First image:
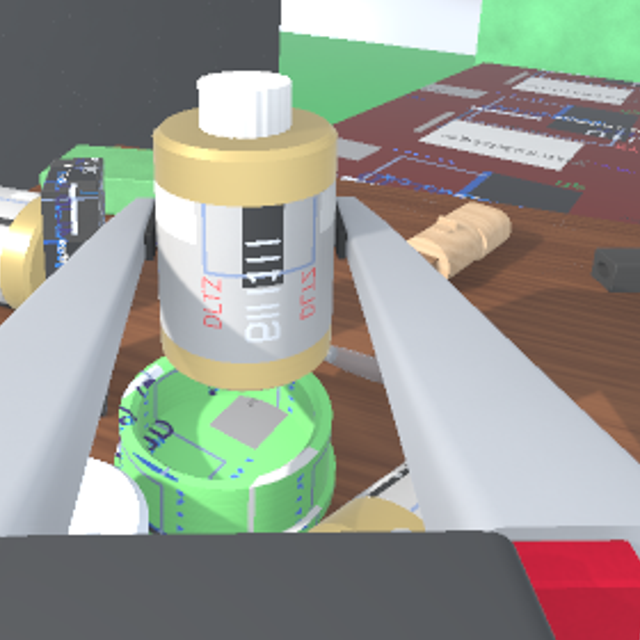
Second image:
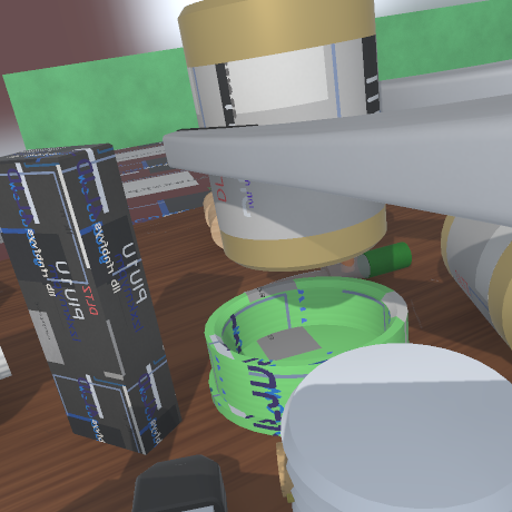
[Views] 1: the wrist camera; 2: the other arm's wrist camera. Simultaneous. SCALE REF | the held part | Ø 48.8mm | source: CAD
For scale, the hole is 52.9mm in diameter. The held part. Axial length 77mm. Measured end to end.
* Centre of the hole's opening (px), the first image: x=226, y=405
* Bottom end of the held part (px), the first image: x=246, y=340
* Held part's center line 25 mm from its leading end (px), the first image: x=245, y=262
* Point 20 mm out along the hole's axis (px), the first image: x=227, y=346
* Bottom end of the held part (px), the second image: x=304, y=242
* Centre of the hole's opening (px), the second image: x=303, y=314
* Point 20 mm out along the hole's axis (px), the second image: x=296, y=253
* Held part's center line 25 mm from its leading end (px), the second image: x=293, y=157
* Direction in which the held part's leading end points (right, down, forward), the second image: [0.16, 0.87, 0.46]
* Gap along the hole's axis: 21.7 mm
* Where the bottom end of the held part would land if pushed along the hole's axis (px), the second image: x=312, y=307
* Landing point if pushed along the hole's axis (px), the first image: x=244, y=404
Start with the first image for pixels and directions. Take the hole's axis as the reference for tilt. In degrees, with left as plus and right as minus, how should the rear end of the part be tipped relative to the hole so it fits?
-2°
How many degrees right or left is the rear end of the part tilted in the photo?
2° left.
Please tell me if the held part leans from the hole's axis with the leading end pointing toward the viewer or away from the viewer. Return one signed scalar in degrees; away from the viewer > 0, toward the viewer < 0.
0
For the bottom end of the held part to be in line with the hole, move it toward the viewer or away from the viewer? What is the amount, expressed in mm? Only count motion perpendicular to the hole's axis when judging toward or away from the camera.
0.6 mm toward
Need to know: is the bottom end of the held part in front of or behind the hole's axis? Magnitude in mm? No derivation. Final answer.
0.6 mm behind
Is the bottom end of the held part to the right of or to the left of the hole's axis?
Right
